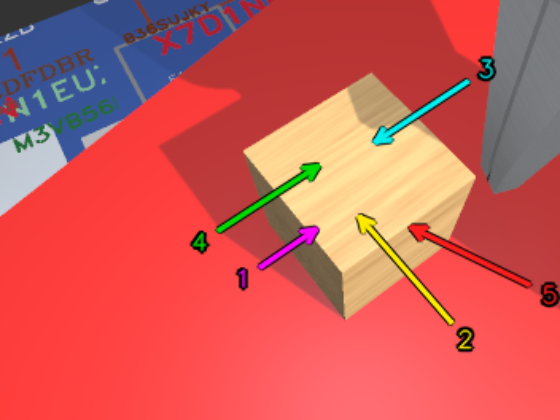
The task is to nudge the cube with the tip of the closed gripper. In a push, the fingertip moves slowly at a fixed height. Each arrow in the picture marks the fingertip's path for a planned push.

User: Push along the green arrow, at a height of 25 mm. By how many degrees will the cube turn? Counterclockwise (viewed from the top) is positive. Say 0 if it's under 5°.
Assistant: -38
